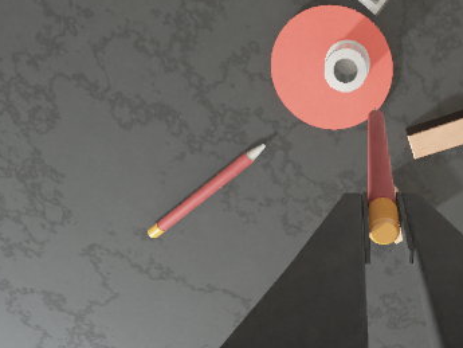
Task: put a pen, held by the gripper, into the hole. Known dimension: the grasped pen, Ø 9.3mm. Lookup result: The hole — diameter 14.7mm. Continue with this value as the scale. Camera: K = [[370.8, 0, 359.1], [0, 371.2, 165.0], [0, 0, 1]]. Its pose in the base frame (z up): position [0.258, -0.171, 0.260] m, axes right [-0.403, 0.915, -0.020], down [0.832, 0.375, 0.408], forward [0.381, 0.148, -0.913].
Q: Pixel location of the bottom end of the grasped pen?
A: [375, 108]

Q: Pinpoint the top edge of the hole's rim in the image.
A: [345, 58]

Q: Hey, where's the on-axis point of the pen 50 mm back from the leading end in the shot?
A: [377, 134]

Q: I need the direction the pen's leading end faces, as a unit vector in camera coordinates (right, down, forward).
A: [0.02, -0.41, 0.91]

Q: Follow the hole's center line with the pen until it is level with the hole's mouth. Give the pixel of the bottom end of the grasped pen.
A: [374, 107]

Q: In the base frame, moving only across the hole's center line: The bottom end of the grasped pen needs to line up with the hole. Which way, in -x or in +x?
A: -x

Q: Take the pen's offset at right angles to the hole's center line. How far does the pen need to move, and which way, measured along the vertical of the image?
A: 22 mm toward the top

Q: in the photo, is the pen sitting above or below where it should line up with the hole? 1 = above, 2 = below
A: 2

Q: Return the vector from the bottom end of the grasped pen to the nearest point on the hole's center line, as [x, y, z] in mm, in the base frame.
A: [-13.2, -25.6, 0.0]

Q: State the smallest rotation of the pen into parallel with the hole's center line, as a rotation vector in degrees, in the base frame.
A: [0, 0, 0]

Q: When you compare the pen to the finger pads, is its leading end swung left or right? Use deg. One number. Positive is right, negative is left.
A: +2

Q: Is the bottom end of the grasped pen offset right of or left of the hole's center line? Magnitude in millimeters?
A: right, 18 mm

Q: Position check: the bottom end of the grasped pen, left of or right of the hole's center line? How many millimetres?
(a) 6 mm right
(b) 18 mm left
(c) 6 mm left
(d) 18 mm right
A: d

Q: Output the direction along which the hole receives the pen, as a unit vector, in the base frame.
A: [0.00, 0.00, -1.00]
